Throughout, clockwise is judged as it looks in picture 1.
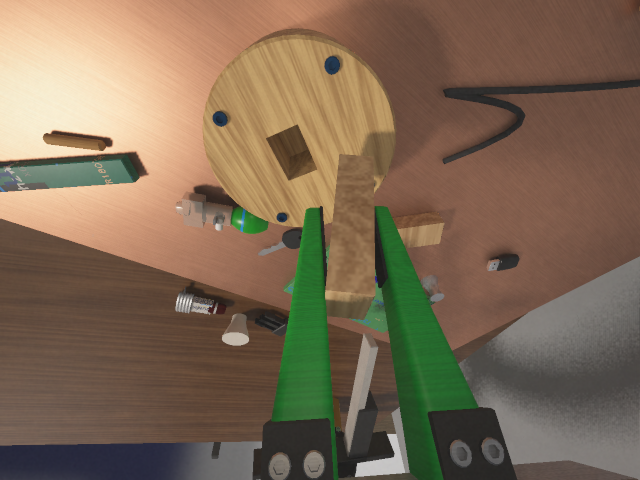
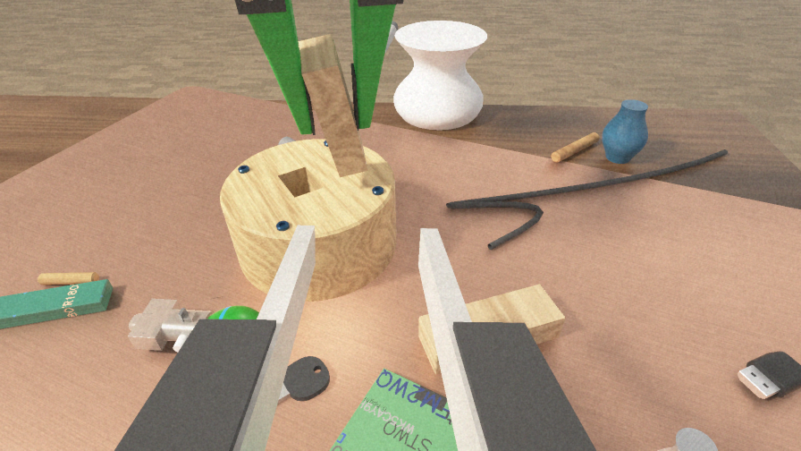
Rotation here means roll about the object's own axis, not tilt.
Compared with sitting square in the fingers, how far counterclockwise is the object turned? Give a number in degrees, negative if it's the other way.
1

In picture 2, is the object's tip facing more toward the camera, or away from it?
away
